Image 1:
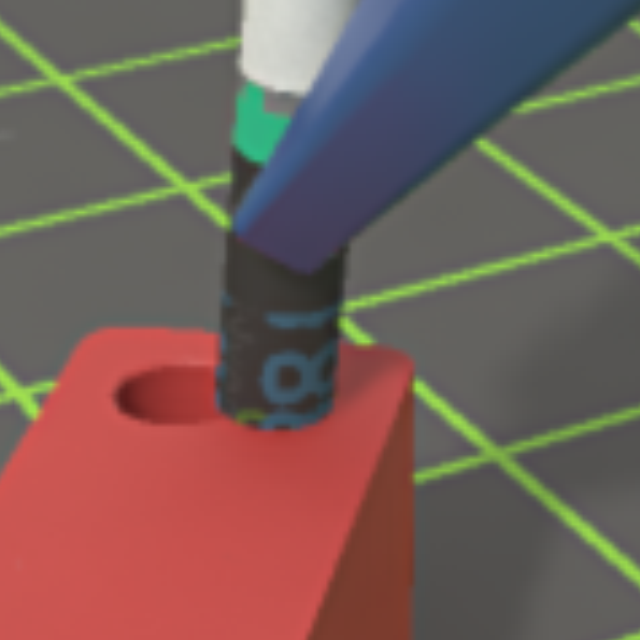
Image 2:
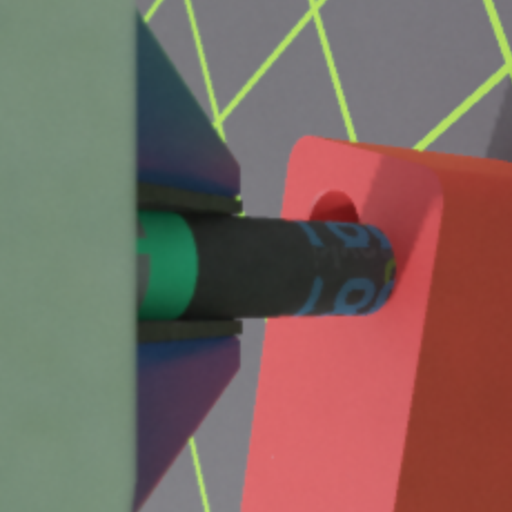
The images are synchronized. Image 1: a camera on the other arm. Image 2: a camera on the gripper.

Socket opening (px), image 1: (181, 391)
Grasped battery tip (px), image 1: (273, 404)
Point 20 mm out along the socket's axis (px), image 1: (176, 187)
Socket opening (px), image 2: (330, 237)
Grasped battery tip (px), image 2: (367, 269)
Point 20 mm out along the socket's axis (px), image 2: (173, 229)
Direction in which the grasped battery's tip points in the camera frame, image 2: [0.64, 0.00, 0.77]
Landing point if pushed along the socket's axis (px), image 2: (370, 269)
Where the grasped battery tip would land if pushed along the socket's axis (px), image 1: (274, 409)
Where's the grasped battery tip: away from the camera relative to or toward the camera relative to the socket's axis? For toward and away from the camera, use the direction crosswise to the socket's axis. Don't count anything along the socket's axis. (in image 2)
Toward
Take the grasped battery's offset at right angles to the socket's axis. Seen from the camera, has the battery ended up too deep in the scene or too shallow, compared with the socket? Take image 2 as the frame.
Too shallow
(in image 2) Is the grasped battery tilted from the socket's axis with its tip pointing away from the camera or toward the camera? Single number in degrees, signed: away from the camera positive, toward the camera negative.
+5
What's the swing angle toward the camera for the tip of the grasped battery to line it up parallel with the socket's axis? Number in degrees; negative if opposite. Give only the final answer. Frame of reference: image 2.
+5
